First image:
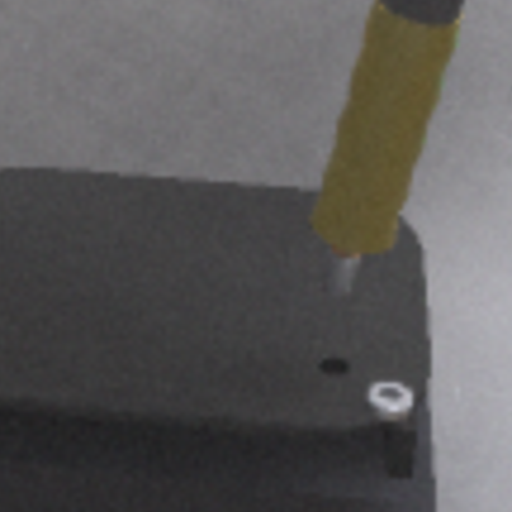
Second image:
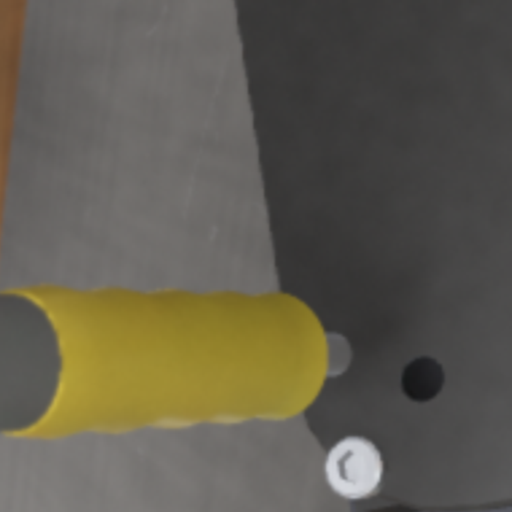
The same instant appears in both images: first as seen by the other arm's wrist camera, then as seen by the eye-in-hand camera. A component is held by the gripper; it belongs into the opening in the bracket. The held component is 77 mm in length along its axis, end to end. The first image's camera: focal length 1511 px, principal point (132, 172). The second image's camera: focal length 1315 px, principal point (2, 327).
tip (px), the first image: (334, 289)
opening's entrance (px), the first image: (333, 365)
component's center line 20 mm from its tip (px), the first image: (377, 145)
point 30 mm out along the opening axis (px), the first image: (355, 144)
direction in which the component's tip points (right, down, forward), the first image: [-0.16, 0.83, 0.54]
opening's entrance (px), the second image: (421, 378)
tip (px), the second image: (333, 354)
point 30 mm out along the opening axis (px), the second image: (229, 319)
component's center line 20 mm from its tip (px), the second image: (183, 358)
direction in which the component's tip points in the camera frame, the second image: [0.71, 0.00, 0.70]
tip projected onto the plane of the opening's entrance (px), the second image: (401, 374)
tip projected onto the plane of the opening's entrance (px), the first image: (326, 373)
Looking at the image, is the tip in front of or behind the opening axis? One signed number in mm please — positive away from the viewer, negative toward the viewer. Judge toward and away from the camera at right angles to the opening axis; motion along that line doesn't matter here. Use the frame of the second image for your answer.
1.9
